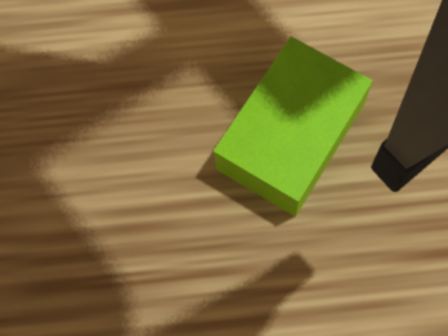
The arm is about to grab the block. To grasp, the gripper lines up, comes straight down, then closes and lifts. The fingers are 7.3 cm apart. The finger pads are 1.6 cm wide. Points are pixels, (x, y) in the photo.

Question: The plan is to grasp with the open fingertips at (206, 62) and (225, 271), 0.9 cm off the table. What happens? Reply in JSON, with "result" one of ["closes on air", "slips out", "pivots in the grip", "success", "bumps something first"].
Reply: {"result": "slips out"}
